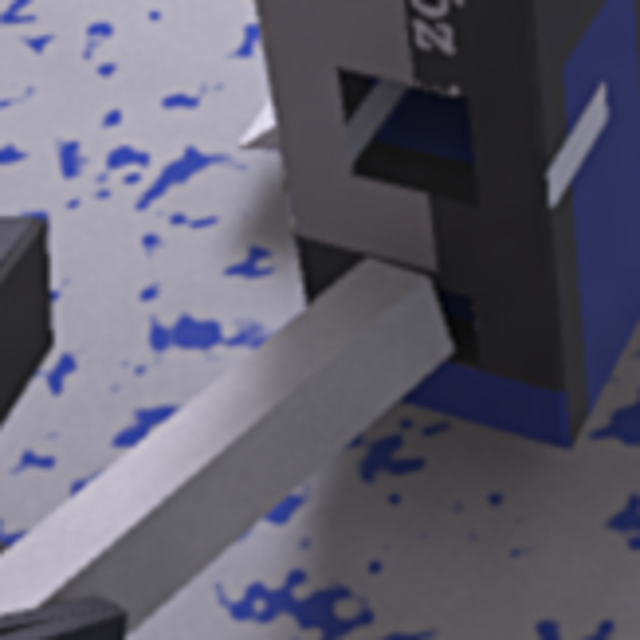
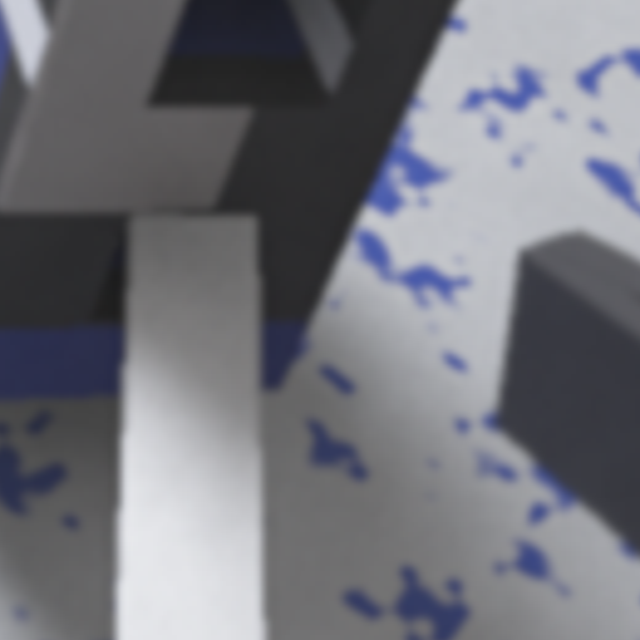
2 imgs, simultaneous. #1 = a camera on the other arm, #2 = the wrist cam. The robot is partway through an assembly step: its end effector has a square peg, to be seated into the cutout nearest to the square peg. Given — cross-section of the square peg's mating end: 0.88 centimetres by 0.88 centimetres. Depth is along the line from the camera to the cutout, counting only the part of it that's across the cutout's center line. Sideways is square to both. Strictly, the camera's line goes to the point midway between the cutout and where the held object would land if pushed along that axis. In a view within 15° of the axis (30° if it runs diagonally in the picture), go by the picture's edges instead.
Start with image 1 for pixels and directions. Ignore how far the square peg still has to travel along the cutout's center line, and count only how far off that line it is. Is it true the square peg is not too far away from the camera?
Yes
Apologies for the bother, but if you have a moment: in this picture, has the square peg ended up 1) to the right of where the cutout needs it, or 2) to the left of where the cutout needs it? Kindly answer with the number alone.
2
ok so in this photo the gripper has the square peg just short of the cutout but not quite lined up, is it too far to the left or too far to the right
too far to the left
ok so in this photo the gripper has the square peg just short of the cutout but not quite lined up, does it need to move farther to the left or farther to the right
farther to the right
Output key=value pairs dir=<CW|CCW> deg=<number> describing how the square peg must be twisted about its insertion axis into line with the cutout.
dir=CW deg=16
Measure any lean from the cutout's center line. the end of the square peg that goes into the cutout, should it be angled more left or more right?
left
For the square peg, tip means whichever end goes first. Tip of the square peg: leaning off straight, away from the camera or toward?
Toward
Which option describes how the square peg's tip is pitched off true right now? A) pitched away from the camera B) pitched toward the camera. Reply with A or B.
B
